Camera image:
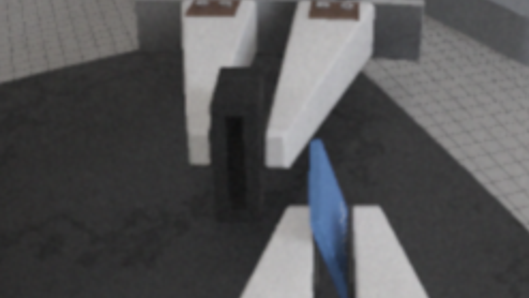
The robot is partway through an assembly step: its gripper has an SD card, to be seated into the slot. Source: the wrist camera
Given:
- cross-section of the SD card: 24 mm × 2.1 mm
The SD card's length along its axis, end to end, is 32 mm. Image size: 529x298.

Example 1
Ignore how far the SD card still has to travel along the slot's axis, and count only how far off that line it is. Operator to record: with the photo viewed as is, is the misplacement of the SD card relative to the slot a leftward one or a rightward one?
Rightward
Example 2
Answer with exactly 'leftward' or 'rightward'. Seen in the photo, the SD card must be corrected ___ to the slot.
leftward
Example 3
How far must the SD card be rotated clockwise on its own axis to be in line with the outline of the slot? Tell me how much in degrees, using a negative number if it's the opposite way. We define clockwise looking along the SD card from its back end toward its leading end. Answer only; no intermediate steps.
19
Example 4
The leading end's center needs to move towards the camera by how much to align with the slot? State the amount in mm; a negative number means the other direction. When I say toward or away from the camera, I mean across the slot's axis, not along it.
-4.8
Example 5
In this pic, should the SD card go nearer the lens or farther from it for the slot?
Farther
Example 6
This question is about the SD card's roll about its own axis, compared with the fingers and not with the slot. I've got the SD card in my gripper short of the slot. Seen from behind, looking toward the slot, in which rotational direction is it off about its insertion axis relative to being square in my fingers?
Counter-clockwise
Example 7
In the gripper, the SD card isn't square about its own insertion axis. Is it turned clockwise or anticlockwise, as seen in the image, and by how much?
anticlockwise, 18°
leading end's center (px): (332, 184)
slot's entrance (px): (235, 165)
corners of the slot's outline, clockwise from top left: (224, 117), (242, 117), (246, 211), (229, 211)
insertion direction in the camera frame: [-0.01, -0.59, 0.80]
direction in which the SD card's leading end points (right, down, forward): [0.00, -0.60, 0.80]
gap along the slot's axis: 14.2 mm
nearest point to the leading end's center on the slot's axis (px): (230, 196)
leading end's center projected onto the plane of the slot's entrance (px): (331, 154)
